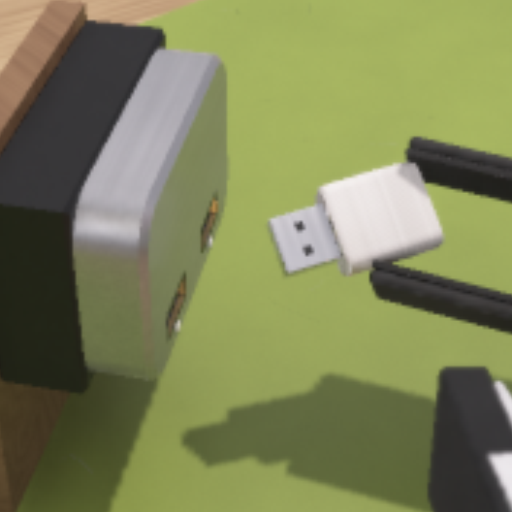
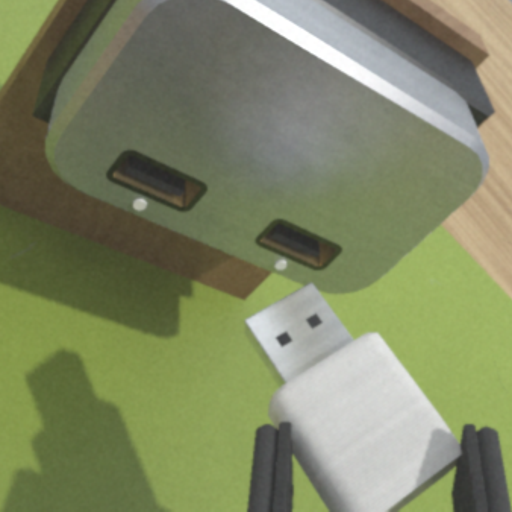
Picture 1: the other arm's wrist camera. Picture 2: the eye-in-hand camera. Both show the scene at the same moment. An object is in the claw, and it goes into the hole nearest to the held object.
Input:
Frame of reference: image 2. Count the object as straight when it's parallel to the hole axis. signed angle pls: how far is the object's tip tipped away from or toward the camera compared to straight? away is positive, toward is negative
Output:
-16°
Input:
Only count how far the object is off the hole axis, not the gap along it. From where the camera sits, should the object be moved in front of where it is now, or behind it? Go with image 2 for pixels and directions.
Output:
behind
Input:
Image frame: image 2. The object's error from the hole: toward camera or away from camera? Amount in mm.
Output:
Toward camera, 3.6 mm.
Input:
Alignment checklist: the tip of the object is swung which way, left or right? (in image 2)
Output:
left
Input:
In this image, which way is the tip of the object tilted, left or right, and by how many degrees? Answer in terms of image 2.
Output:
Left, 27 degrees
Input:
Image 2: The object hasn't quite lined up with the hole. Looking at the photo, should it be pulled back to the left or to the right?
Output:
It should be pulled back to the right.
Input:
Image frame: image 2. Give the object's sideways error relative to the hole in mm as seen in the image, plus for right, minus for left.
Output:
-4.5 mm
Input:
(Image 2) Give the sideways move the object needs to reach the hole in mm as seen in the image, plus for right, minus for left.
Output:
+4.5 mm
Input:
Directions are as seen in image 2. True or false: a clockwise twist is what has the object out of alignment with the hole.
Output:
False
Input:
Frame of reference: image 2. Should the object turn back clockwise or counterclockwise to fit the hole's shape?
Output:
clockwise
